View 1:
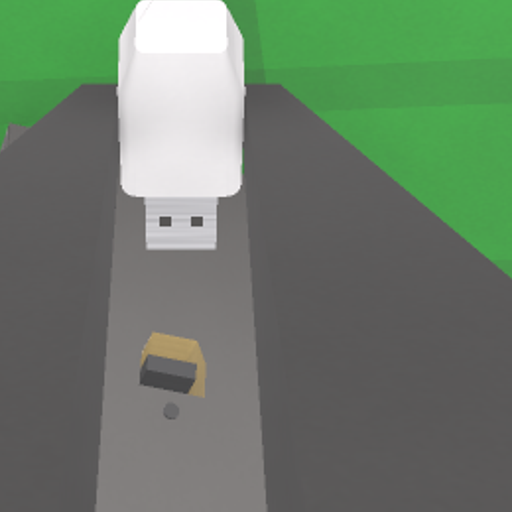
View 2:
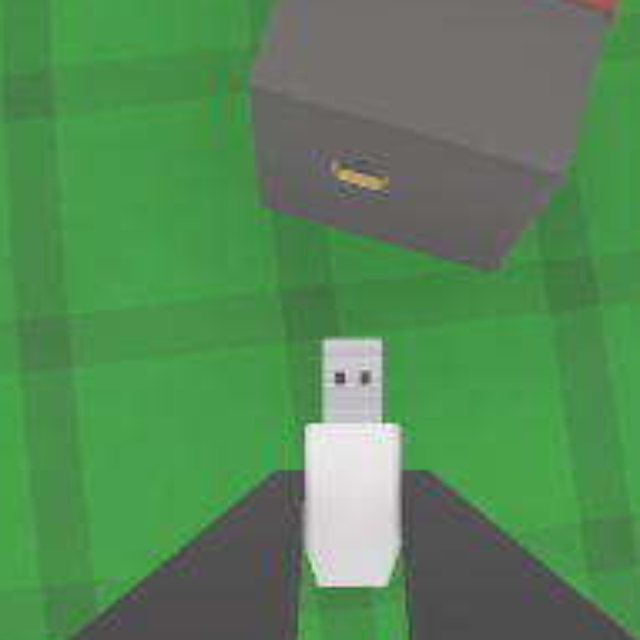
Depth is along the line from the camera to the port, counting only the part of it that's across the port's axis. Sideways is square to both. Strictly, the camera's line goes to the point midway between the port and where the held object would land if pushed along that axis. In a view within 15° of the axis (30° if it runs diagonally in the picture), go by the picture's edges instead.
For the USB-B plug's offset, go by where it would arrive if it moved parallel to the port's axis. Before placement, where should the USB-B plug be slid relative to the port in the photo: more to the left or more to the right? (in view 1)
It should be slid more to the right.
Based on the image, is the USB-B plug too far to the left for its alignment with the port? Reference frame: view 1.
Yes
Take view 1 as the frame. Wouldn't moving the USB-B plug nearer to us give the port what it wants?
Yes
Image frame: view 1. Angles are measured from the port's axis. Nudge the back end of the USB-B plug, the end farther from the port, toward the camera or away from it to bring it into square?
Away from it
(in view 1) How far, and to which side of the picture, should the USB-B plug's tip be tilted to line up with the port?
15° to the left
